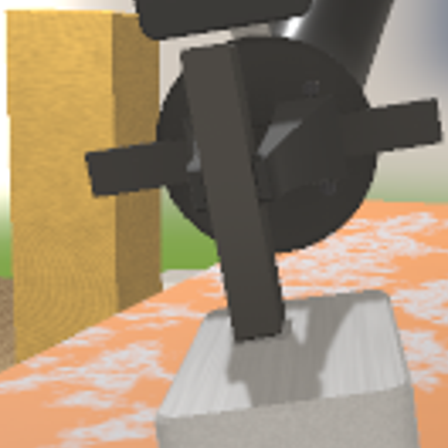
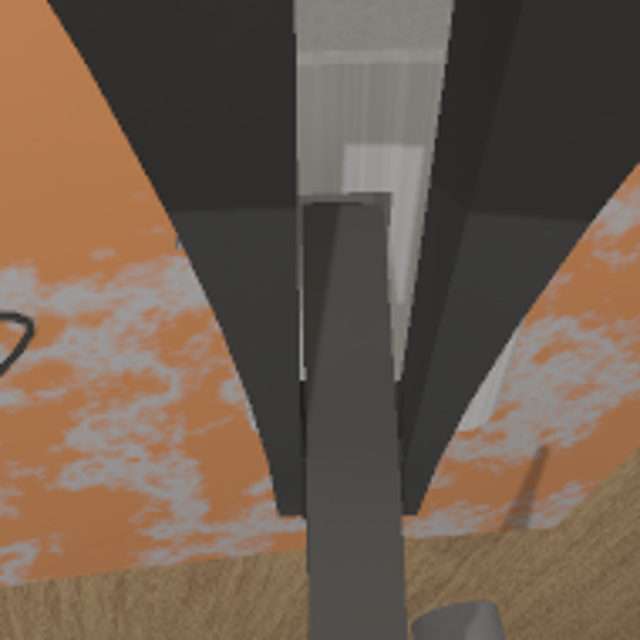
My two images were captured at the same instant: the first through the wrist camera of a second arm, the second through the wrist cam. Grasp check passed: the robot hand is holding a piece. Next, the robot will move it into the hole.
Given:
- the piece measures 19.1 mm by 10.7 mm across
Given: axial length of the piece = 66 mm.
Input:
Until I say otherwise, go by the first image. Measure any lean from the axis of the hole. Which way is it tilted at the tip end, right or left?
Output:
right

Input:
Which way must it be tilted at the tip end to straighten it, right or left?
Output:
left
